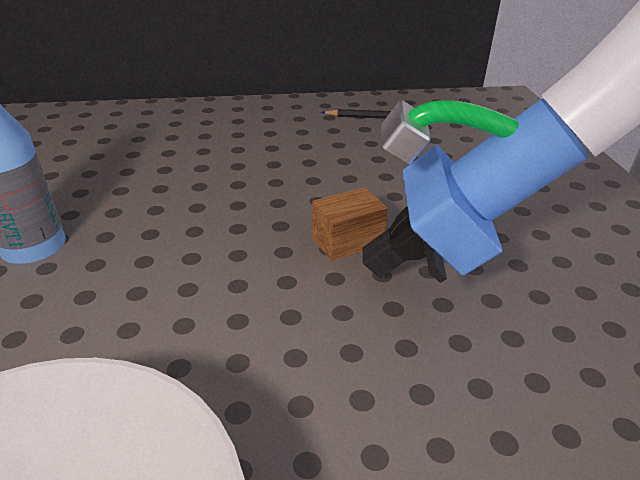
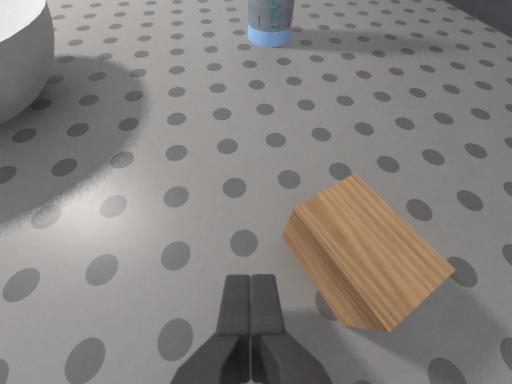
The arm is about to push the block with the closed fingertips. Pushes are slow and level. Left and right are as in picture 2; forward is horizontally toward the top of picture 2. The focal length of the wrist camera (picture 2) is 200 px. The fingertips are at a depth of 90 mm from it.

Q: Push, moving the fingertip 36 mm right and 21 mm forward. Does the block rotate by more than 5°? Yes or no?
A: Yes
